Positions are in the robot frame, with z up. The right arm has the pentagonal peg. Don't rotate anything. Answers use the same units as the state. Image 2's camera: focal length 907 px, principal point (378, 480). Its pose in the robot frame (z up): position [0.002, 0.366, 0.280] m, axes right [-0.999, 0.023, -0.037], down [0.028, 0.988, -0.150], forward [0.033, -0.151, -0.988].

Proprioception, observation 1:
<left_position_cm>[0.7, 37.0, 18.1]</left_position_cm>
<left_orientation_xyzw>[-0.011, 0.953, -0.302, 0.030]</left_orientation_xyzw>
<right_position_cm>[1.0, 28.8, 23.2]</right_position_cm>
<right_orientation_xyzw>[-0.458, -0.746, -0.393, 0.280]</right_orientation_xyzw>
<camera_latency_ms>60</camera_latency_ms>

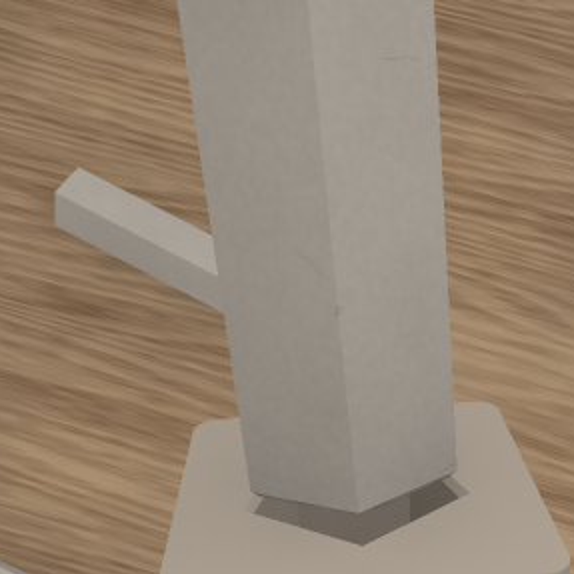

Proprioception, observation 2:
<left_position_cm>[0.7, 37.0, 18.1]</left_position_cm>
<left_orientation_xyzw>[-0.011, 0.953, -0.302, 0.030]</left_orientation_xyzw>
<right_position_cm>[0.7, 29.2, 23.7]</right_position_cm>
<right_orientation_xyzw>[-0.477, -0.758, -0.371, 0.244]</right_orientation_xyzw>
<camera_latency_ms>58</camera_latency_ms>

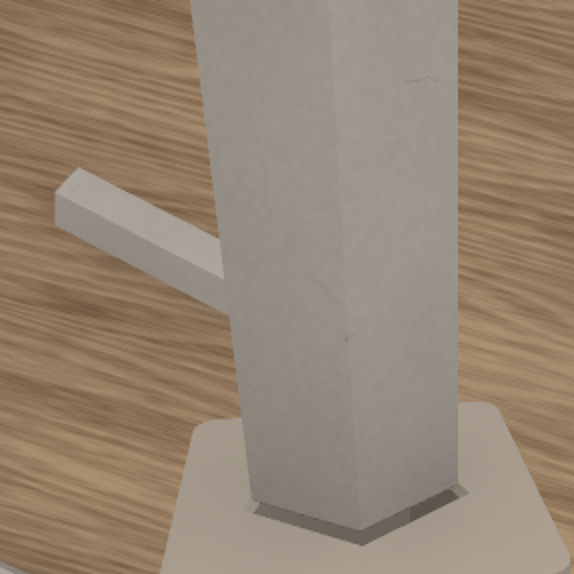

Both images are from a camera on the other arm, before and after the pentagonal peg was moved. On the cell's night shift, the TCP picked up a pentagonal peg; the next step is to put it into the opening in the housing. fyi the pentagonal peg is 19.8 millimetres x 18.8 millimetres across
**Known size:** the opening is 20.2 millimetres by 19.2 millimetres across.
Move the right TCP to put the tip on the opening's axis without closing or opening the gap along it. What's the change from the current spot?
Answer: [0.0, 0.0, 0.0]
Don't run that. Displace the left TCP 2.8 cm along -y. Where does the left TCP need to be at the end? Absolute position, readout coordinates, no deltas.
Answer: [0.7, 34.2, 18.1]
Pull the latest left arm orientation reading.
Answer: [-0.011, 0.953, -0.302, 0.030]
